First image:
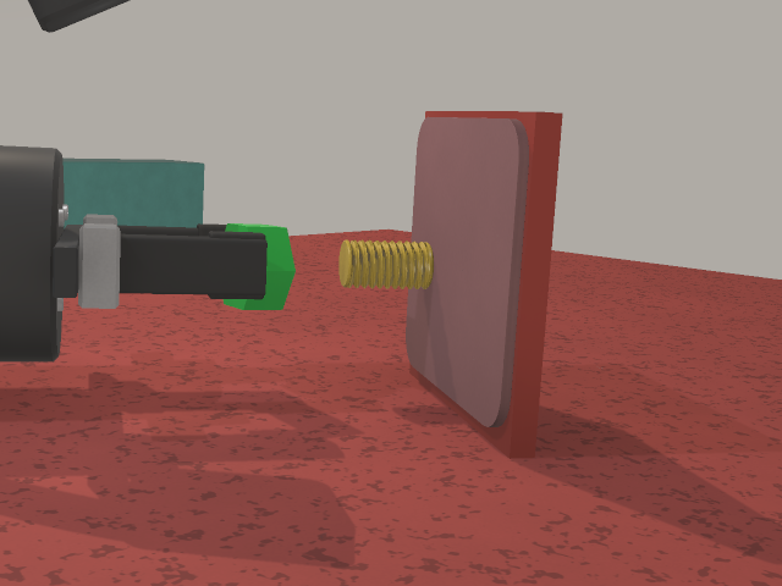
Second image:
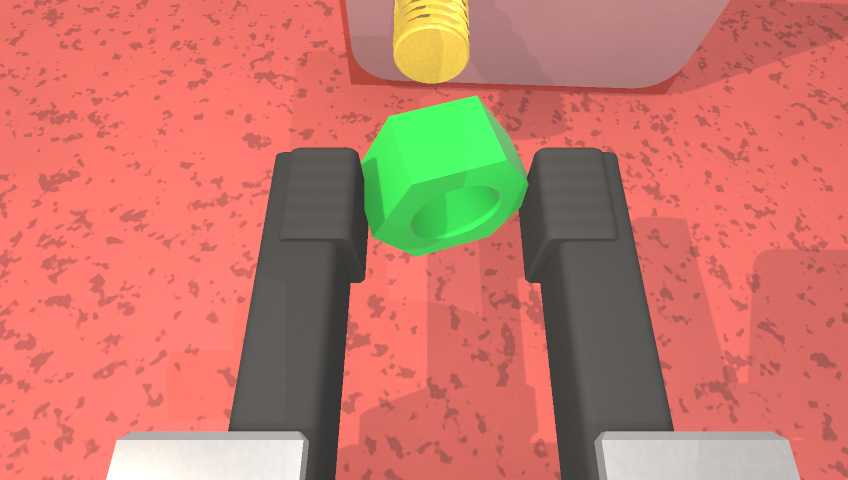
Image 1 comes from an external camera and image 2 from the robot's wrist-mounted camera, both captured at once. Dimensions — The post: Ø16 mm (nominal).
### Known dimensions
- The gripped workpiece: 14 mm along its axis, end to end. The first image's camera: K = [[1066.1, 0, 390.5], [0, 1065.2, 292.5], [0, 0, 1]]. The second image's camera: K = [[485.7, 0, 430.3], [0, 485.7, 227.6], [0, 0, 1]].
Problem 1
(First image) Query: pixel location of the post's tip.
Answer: (343, 263)
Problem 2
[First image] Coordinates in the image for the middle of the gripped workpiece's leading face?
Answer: (274, 266)
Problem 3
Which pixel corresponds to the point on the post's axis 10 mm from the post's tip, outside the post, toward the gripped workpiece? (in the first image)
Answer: (313, 263)
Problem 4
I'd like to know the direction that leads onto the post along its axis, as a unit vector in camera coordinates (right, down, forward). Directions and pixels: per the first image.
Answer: [0.96, 0.01, 0.26]
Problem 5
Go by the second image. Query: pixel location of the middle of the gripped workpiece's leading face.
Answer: (432, 152)
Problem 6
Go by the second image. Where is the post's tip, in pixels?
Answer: (431, 57)
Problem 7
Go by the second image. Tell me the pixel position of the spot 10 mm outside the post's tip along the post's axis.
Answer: (431, 96)
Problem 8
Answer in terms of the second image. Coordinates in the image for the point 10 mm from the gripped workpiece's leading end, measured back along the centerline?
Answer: (449, 197)
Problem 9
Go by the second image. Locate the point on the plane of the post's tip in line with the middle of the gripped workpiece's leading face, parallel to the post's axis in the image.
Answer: (432, 62)
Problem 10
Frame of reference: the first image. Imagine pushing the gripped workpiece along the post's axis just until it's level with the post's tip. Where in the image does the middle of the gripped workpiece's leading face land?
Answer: (343, 267)
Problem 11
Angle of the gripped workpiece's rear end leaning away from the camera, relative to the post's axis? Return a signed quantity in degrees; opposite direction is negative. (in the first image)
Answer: -17.2
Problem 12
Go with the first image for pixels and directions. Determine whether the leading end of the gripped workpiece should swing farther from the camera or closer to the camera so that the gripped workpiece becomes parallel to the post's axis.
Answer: closer
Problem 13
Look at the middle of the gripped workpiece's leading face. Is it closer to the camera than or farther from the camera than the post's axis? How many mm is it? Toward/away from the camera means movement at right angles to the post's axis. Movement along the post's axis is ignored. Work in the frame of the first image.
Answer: 0 mm
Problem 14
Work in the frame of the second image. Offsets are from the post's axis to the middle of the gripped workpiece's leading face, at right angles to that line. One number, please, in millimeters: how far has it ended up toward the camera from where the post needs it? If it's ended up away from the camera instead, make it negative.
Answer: -1 mm
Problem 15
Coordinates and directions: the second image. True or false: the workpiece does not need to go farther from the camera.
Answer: True
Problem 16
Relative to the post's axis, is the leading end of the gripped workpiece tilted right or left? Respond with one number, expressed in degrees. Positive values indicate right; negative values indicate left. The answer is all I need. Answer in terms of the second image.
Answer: -17.2
